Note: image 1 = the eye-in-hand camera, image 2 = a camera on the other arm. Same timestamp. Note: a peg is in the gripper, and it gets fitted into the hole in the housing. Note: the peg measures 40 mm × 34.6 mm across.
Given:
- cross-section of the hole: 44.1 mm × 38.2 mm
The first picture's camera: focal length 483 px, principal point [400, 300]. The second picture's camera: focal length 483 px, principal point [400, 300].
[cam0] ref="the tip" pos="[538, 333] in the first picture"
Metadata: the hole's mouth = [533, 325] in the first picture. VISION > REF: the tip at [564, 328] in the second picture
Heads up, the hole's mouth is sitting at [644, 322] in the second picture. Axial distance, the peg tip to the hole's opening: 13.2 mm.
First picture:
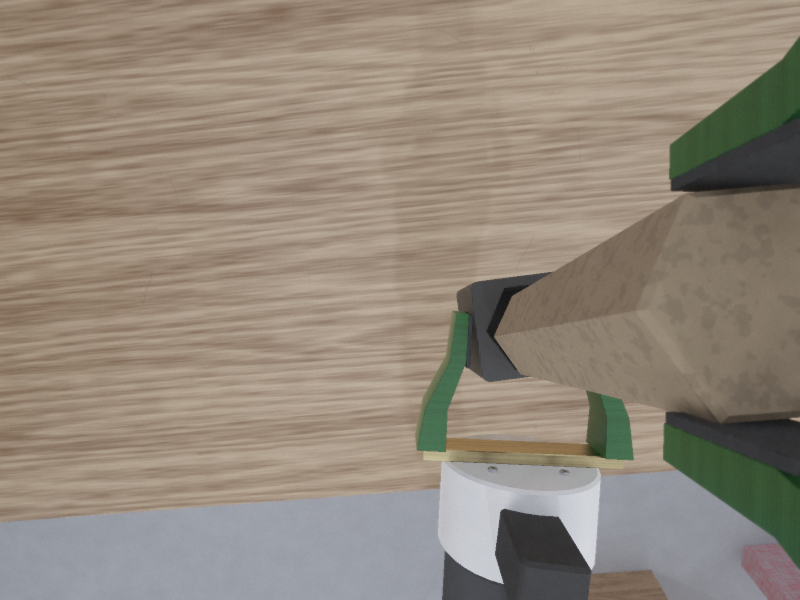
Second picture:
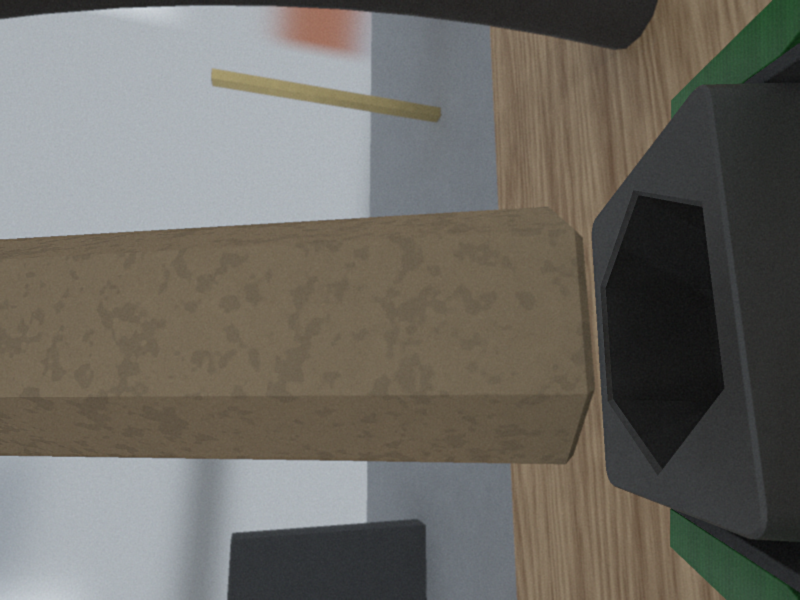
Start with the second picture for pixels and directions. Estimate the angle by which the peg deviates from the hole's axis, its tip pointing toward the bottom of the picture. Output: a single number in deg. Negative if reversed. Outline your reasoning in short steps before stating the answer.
Tip at [564, 328]
50 mm back along its center line: [257, 335]
If it were straight, that would be at [250, 322]
The difference has a component of 14.1 px toward the bottom of the picture
At about 6.04 px/mm, that's 14.1 / 6.04 = 2.3 mm
Its back end leans asin(2.3 / 50) = 3° that way, so its tip points toward the top of the picture
Answer: -3
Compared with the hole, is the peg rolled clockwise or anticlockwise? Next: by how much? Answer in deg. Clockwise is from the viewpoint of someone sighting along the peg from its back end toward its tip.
3° clockwise
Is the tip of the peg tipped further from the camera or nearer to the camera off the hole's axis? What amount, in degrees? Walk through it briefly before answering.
If it were straight, the peg would be seen about 76° from end-on
It's seen about 80° from end-on
Its back end leans 80 - 76 = 4° further from the camera, so its tip points nearer to the camera
Answer: 4° nearer
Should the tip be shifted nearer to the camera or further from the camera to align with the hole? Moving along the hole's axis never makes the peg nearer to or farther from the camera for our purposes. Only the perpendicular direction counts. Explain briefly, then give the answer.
The second picture: tip at [564, 328], hole at [644, 322]
The first picture: tip at [538, 333], hole at [533, 325]
Let g be the gap along the axis, d the offset away from the second picture's camera, and s the offset downward in the second picture
s ≈ 1.1 mm
In the second picture it looks 11.0 mm out along the axis: 0.93 g + 0.37 d = 11.0
In the first picture it looks 3.4 mm across the axis (down is positive): -1.0 d - 0.03 s = 3.4
Solving: g = 13.2 mm, d = -3.4 mm
Answer: Further
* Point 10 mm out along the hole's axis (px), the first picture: [539, 325]
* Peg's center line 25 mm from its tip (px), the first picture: [553, 330]
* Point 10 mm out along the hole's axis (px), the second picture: [579, 321]
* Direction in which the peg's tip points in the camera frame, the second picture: [0.99, -0.03, -0.14]
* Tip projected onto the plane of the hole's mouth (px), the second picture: [654, 330]
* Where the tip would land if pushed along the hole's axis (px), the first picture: [530, 332]
